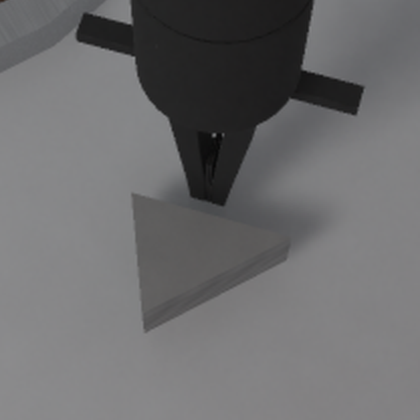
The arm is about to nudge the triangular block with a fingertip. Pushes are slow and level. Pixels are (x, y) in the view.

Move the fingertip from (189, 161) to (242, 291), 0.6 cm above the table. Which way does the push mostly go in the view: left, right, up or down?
down

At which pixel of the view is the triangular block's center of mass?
(188, 258)

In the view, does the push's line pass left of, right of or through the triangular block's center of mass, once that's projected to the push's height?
Right of it

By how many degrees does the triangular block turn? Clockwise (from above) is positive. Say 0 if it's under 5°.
33
